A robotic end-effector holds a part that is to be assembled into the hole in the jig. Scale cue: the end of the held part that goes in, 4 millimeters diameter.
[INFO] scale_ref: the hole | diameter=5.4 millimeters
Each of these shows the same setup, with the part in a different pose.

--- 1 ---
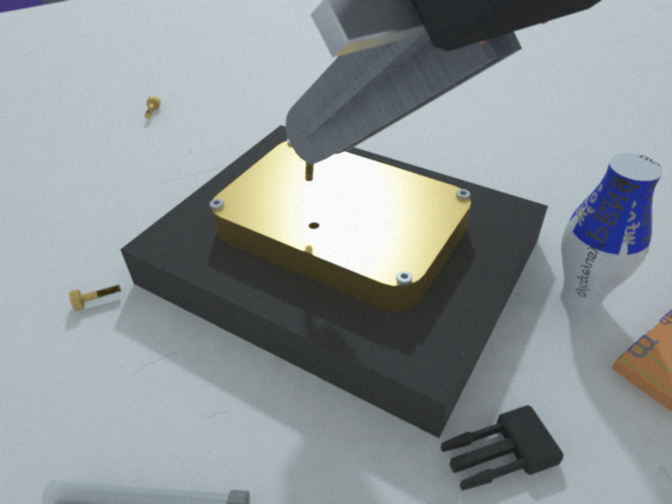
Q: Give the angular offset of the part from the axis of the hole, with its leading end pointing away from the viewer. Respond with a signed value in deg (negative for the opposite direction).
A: -5

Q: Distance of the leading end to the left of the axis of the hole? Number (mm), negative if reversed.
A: 0.9

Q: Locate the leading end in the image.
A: (308, 179)

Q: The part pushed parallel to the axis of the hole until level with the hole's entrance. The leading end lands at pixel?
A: (311, 213)

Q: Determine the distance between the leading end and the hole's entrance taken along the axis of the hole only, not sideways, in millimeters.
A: 18.1 mm

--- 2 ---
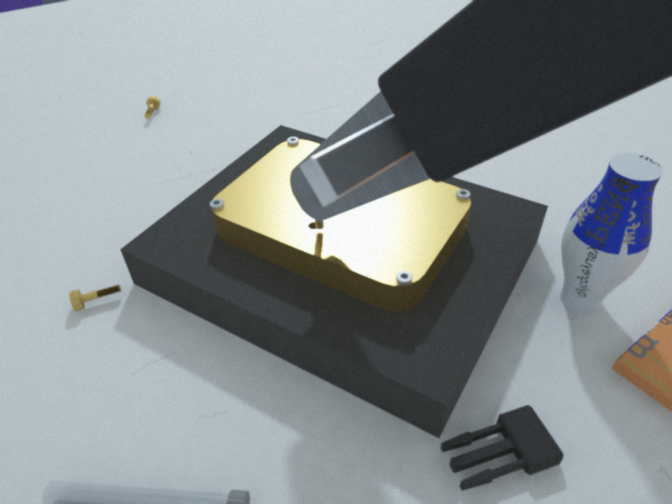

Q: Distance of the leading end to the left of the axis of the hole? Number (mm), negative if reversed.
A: -2.5

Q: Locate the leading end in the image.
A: (319, 227)

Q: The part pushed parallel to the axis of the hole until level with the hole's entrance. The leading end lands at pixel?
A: (320, 230)

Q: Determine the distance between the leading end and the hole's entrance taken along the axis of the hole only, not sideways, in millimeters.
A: 2.0 mm

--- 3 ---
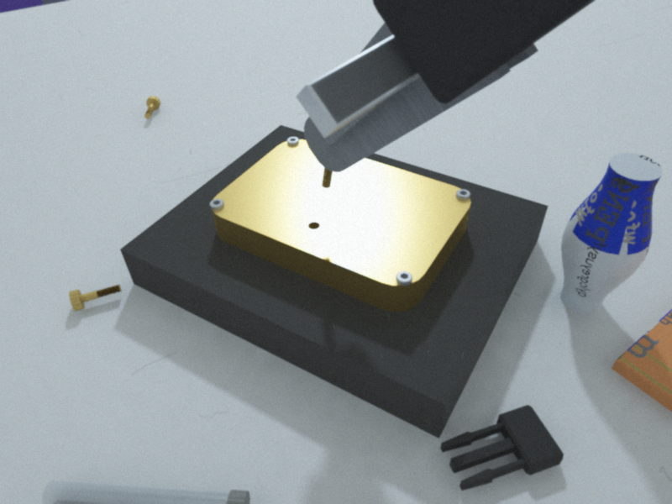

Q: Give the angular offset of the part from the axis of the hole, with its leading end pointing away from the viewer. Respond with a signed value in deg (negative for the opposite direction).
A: -4

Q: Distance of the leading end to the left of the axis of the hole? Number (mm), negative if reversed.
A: -6.0

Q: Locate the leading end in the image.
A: (325, 186)

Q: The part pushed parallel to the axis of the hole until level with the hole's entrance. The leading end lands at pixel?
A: (327, 221)

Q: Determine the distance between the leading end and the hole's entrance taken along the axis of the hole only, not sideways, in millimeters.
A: 19.1 mm

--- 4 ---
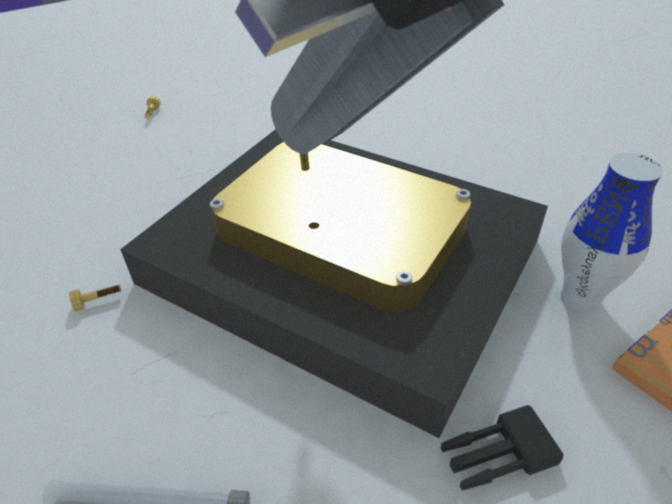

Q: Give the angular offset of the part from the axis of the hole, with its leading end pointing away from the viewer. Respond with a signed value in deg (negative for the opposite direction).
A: -2

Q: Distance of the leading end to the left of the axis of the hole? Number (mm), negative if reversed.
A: 1.9

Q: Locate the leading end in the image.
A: (305, 169)

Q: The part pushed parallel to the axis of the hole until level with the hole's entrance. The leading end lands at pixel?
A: (309, 222)

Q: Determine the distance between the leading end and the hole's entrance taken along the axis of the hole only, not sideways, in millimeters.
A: 28.1 mm

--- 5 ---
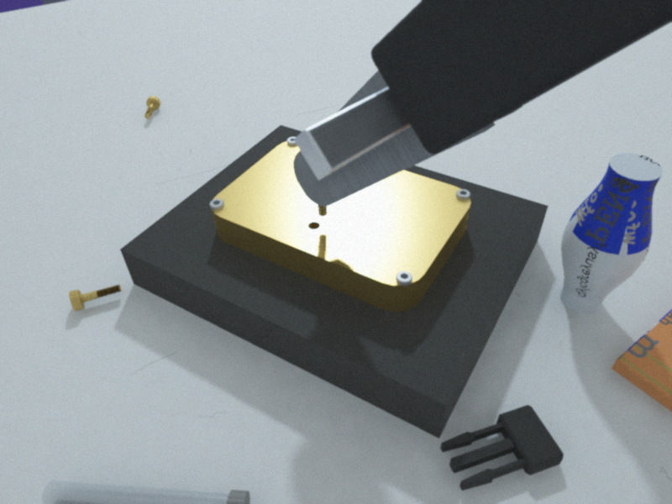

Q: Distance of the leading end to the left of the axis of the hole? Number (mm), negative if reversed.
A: -4.1

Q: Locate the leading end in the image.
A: (322, 213)

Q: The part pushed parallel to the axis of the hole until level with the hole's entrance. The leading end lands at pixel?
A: (323, 224)

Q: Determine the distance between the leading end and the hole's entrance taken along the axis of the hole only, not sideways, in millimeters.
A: 6.1 mm

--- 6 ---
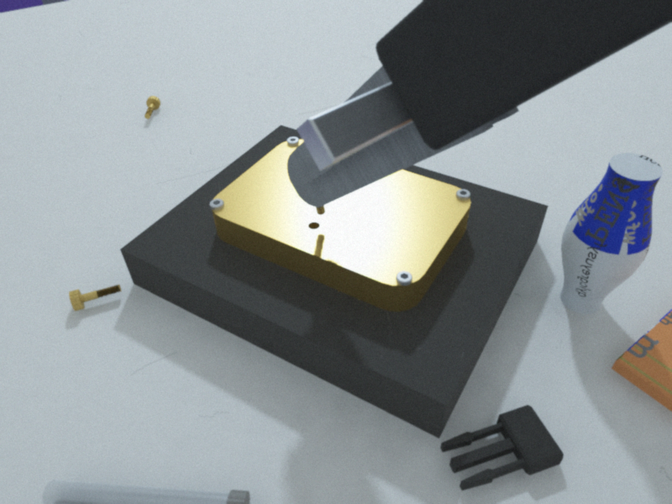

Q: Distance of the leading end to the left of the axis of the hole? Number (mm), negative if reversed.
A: -3.5

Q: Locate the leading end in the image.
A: (321, 212)

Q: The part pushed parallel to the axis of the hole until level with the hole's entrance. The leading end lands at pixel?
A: (321, 223)

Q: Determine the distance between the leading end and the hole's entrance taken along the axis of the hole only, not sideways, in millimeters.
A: 6.4 mm

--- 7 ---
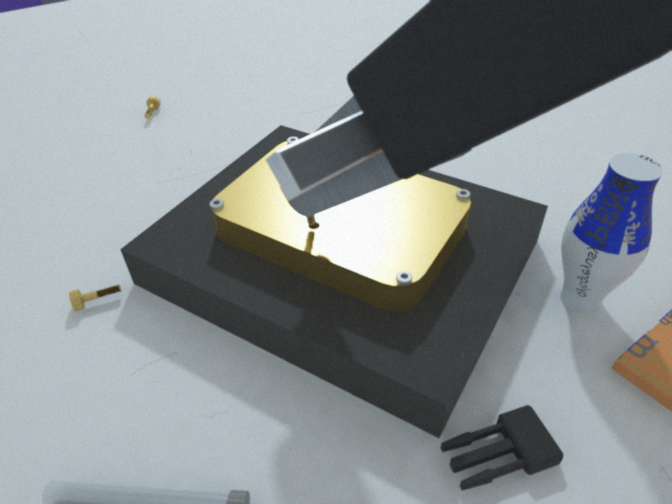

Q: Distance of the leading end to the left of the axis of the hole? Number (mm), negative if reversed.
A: 0.9

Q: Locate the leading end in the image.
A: (311, 222)

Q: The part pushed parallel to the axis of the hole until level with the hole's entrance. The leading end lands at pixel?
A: (312, 227)

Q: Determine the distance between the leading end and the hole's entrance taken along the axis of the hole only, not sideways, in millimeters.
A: 2.9 mm
